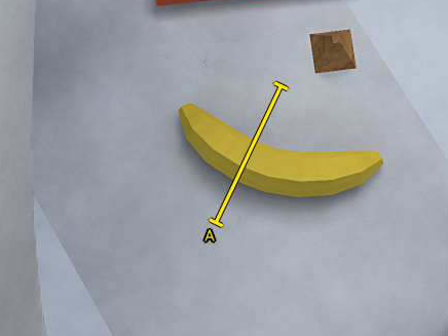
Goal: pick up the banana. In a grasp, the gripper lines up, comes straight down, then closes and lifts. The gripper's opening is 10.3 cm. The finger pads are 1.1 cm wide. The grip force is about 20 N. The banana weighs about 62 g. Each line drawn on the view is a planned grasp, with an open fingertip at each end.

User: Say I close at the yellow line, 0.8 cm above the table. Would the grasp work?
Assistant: Yes
